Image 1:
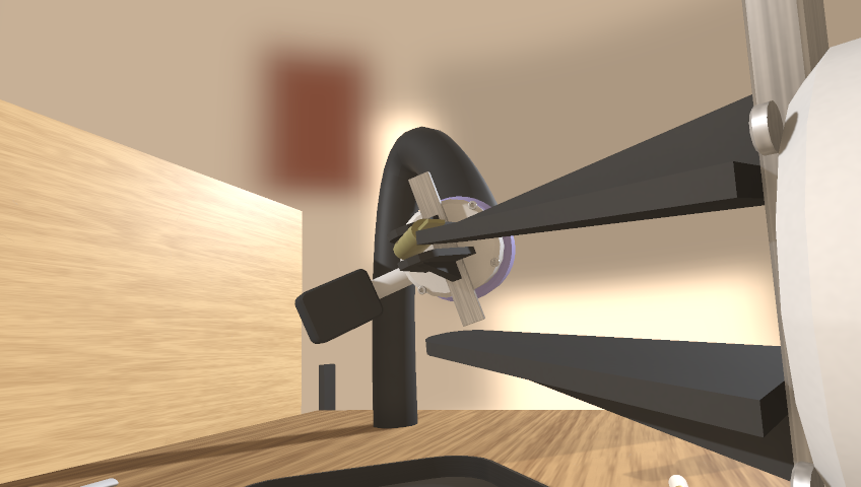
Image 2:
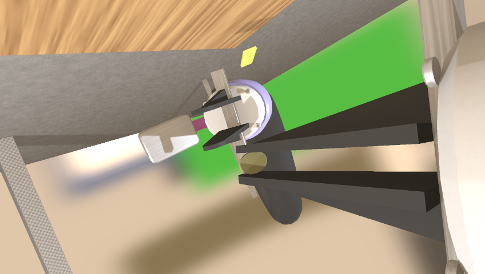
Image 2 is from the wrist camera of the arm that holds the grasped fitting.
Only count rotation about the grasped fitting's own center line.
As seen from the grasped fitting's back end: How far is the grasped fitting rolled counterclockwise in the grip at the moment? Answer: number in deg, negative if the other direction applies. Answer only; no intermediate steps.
+18
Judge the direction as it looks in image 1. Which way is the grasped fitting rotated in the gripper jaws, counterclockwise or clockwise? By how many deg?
Clockwise, 18°
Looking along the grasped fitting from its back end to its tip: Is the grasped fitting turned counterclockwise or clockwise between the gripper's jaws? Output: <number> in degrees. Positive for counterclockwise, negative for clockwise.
+18
